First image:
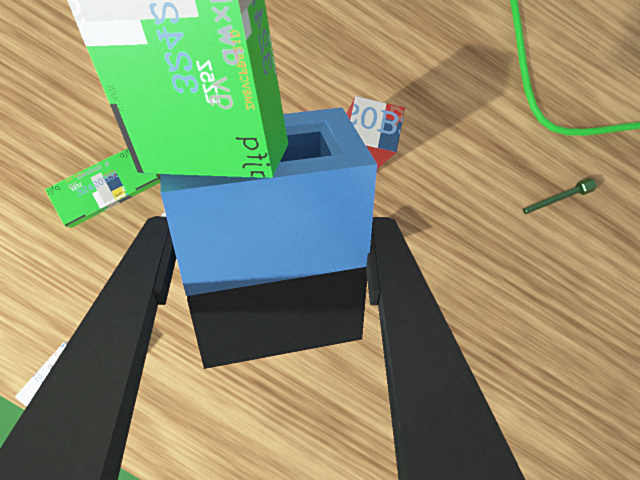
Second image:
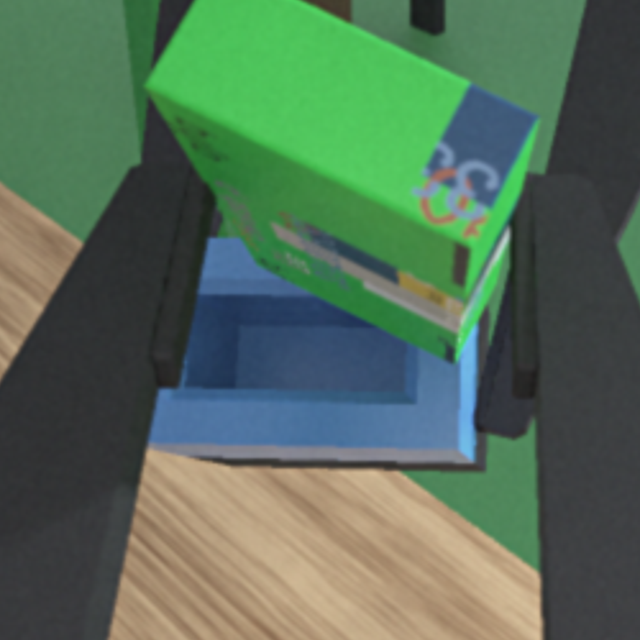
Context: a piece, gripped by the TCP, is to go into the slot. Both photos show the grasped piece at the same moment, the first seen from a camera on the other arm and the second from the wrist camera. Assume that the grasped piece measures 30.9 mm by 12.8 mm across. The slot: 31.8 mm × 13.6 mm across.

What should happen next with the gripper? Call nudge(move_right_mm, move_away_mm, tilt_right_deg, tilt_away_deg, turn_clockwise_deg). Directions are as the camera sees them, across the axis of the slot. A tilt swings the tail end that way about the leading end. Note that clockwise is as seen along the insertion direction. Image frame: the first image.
nudge(11.4, 9.5, 6, 0, -25)
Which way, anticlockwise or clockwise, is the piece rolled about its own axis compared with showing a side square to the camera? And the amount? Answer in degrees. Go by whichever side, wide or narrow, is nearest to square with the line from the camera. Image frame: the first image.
Clockwise, 29°
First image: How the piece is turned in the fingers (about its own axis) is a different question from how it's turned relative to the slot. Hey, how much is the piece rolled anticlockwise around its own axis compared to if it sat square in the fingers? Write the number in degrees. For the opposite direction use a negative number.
-25
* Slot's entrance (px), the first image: (262, 144)
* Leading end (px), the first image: (213, 159)
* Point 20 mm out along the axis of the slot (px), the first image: (255, 62)
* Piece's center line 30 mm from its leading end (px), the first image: (174, 19)
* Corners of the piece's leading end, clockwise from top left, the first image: (164, 144), (286, 146), (271, 177), (140, 173)
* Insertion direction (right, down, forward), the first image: [0.01, 0.77, 0.64]
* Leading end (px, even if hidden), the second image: (376, 275)
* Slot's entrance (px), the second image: (293, 340)
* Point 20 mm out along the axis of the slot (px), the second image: (261, 316)
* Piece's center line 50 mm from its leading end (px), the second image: (357, 179)
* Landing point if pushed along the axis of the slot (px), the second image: (379, 279)
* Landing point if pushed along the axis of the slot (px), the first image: (215, 170)
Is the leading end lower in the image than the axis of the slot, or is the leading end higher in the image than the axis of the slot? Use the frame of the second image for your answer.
Higher
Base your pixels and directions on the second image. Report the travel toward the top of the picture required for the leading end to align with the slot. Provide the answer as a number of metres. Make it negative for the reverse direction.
-0.009
